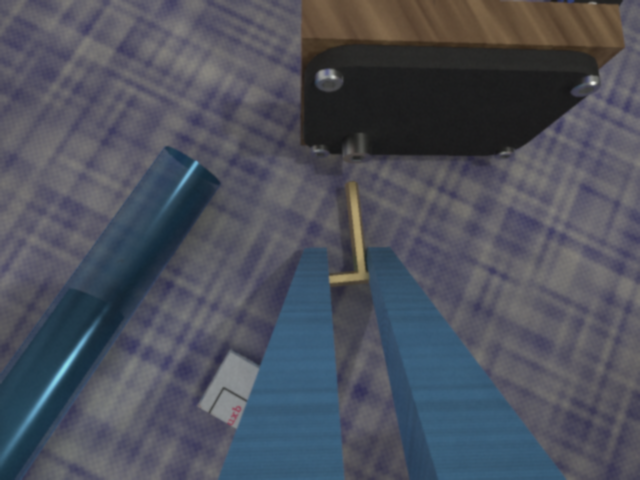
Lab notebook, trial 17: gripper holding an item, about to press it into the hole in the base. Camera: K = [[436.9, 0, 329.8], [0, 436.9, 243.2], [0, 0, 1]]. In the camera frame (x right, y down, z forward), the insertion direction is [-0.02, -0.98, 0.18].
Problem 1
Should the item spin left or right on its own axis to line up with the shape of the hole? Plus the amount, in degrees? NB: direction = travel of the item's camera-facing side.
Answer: Can't tell exactly from this view: somewhere between 4° left and 32° right. I'd look again from closer, or from another side.
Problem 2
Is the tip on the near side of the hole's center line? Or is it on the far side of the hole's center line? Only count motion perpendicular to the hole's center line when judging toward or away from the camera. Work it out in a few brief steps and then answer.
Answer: Tip at (351, 182), hole at (357, 158)
Gap along the axis ≈ 3.9 mm
Pushed straight in, it lands at (351, 171)
Its miss has a component of 12.9 px to the far side
Scale that way ≈ 1.11 px/mm
Offset = 12.9 / 1.11 = 11.6 mm
=> far side
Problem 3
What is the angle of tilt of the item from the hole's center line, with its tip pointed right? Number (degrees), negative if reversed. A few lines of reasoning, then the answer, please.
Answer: Tip at (351, 182)
30 mm back along its center line: (361, 272)
If it were straight, that would be at (353, 272)
The difference has a component of 7.4 px right
At about 3.12 px/mm, that's 7.4 / 3.12 = 2.4 mm
Its back end leans asin(2.4 / 30) = 5° that way, so its tip points left
=> -5
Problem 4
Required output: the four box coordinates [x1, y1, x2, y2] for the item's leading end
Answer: [345, 180, 357, 184]
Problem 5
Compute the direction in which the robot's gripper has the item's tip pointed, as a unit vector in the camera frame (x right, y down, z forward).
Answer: [-0.10, -0.98, 0.17]
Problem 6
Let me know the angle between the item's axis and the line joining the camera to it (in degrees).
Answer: 72°
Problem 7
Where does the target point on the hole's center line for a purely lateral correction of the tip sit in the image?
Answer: (357, 170)
